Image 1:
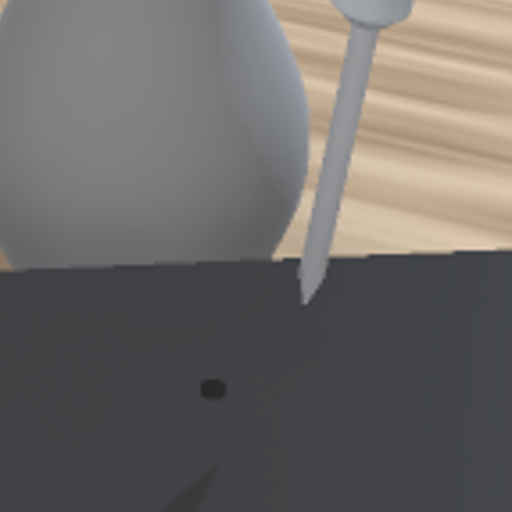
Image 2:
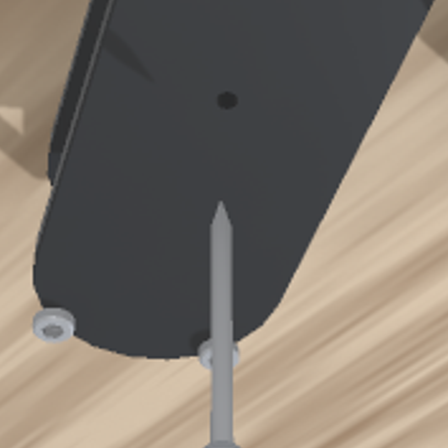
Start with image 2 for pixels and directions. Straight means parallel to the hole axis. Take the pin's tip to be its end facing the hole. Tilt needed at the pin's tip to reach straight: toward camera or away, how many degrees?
Away, 8°
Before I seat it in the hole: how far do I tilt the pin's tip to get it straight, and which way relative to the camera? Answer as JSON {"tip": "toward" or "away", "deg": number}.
{"tip": "away", "deg": 8}
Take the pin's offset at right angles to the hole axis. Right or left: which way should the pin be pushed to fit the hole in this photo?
It should be pushed to the right.
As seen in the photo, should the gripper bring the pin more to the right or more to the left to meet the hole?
It should bring it more to the right.
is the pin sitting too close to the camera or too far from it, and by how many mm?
too far from the camera, 8.8 mm
